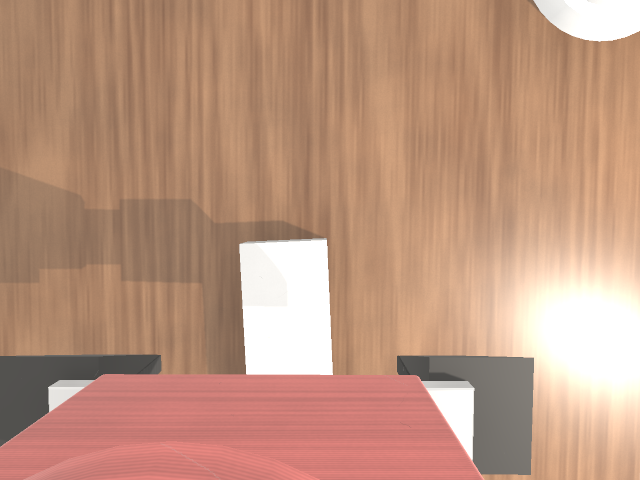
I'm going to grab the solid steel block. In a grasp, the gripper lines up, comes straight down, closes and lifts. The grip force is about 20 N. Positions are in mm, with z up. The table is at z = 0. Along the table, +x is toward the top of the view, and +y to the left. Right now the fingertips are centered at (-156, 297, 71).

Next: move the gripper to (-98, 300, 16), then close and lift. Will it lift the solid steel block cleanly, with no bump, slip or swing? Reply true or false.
false

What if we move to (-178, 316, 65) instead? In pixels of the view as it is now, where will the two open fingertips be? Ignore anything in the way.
(124, 406) and (351, 407)

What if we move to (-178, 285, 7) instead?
(228, 358) and (397, 359)

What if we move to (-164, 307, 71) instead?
(138, 381) and (373, 382)

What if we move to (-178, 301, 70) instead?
(152, 413) and (386, 413)

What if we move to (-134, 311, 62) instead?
(137, 306) and (362, 306)

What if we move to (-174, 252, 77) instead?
(269, 410) and (513, 411)

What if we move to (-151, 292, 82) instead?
(161, 359) and (416, 360)
